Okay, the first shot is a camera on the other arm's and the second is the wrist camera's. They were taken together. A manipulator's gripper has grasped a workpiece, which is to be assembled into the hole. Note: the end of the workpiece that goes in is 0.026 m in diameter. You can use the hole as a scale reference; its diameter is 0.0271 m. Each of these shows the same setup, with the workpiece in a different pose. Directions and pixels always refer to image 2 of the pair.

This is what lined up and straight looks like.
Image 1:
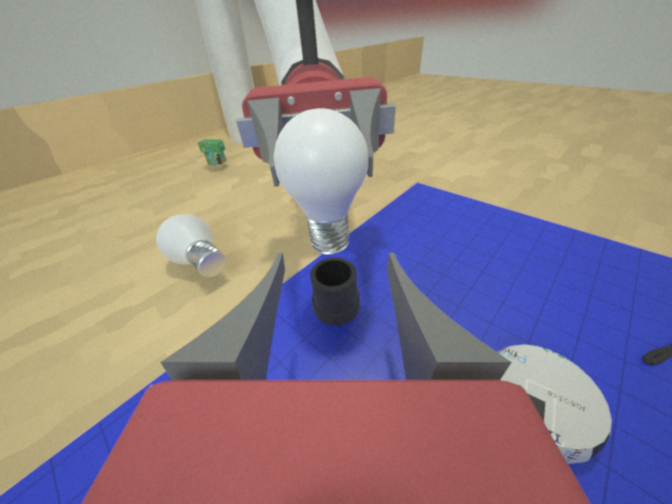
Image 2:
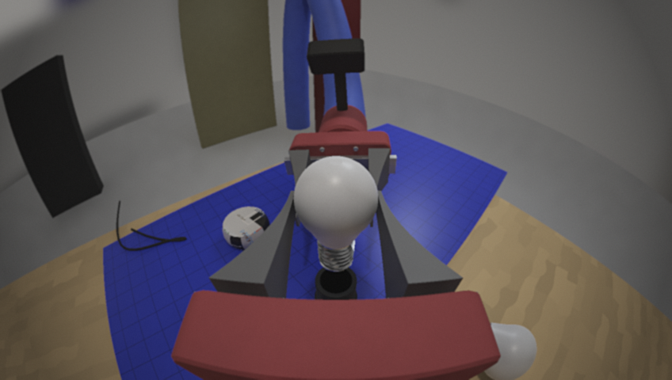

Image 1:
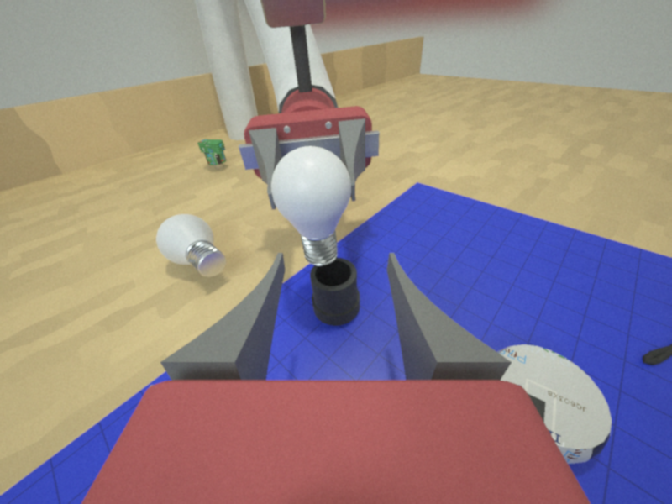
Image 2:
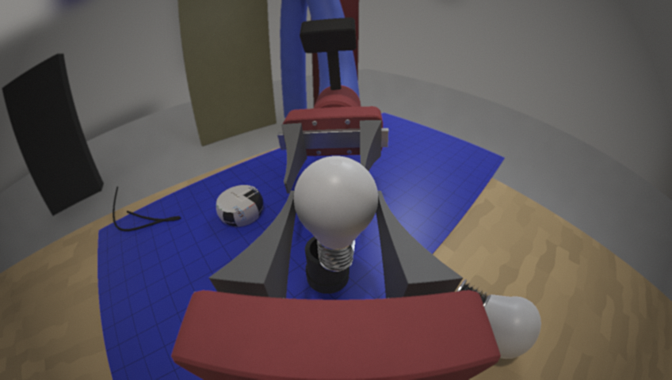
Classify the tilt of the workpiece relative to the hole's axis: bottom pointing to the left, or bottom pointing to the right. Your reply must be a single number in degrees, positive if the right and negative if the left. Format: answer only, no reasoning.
0

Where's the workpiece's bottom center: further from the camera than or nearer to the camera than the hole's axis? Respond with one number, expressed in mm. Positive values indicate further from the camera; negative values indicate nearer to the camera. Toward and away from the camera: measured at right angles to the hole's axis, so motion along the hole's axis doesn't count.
-15.5
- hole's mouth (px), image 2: [326, 248]
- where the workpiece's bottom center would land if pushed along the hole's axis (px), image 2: [336, 262]
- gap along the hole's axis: 5.1 mm

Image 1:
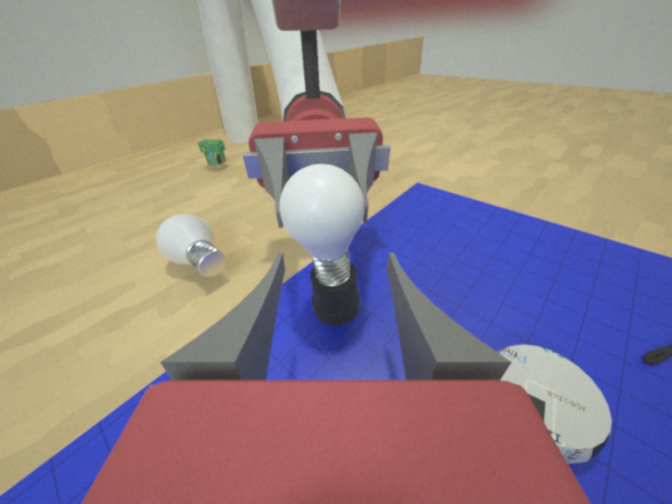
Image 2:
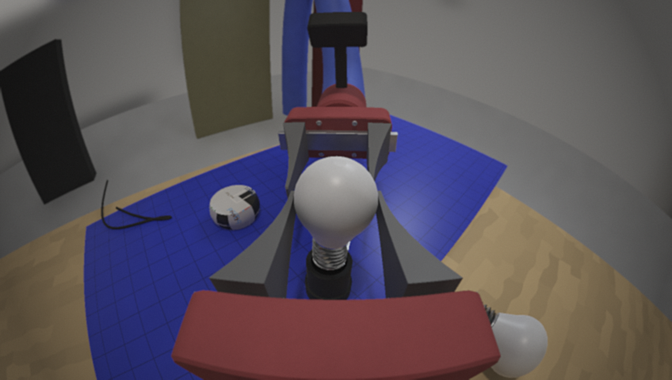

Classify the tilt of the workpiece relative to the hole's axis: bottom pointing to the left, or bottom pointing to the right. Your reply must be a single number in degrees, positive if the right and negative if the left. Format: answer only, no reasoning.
-3

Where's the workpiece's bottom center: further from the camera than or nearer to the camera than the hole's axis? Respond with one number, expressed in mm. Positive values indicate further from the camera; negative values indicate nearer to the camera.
2.4
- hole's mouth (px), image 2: [329, 260]
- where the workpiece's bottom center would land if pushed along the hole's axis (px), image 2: [329, 257]
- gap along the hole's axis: 0.7 mm
